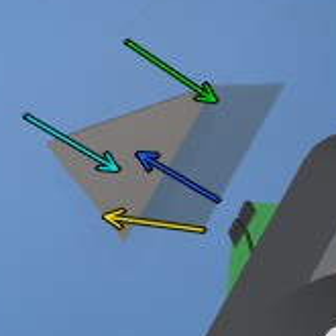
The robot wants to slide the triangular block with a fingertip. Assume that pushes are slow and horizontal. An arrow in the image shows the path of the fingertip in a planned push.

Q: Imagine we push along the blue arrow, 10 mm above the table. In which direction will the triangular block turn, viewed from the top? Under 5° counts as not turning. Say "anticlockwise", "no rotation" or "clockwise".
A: no rotation
